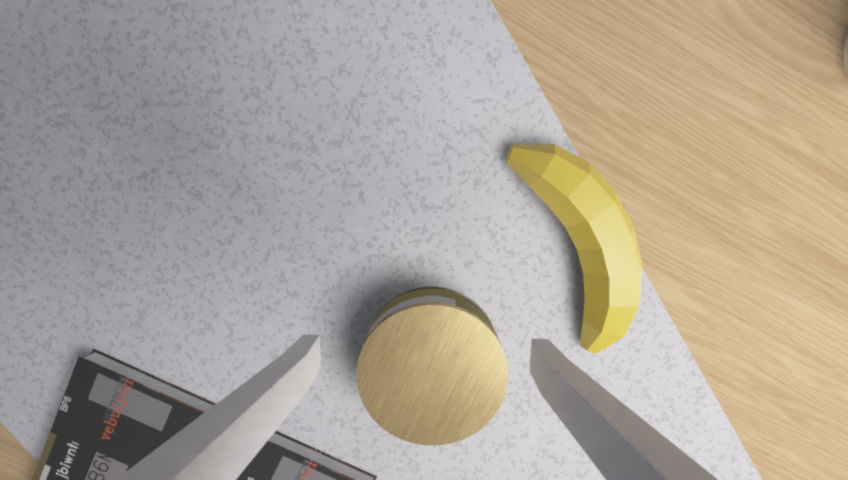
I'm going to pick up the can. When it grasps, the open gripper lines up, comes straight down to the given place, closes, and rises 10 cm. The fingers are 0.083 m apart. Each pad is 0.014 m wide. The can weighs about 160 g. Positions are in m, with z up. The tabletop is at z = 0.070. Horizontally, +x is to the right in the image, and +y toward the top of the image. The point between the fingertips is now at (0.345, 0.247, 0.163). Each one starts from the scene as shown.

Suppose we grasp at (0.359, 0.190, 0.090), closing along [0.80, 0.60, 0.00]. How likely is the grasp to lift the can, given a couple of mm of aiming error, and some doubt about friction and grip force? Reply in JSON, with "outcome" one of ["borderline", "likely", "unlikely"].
{"outcome": "borderline"}

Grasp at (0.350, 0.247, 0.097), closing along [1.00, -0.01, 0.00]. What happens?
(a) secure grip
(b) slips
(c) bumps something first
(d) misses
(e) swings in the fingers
b

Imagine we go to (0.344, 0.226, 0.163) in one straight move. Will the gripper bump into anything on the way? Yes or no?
No

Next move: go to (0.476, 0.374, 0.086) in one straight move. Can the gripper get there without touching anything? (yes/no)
yes
